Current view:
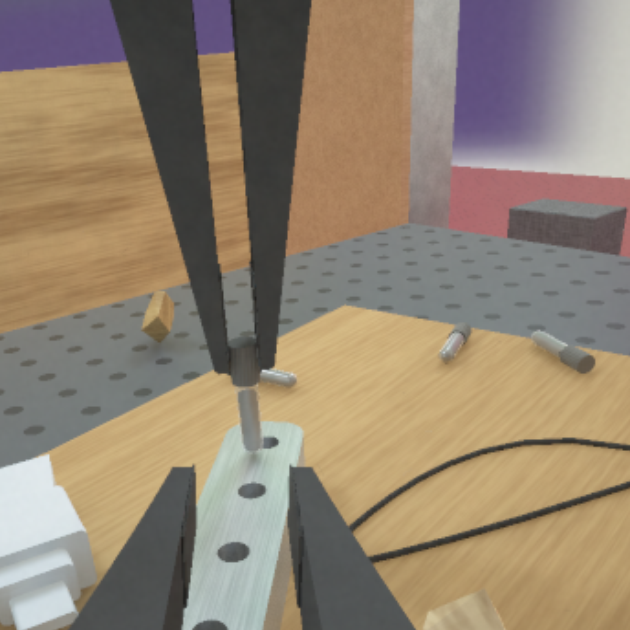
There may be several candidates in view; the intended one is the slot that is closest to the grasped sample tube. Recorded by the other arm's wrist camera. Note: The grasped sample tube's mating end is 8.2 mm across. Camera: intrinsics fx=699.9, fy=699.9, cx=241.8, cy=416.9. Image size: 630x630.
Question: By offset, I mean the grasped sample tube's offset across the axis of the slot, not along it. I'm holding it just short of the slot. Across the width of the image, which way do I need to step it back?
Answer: To the right.
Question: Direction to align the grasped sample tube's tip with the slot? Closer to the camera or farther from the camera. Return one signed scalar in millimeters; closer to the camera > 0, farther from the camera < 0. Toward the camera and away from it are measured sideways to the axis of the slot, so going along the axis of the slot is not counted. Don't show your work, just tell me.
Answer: -8
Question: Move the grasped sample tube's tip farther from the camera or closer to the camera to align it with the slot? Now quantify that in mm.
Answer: 8 mm farther
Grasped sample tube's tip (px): (253, 452)
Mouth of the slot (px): (266, 442)
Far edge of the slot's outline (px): (265, 436)
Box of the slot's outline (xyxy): [253, 436, 279, 448]
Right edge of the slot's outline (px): (279, 441)
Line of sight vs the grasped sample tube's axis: 58°
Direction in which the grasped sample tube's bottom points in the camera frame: [0.10, 0.87, 0.48]
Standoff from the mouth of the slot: 1 mm
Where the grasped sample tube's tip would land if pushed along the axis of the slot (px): (253, 453)
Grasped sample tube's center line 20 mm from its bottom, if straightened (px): (249, 404)
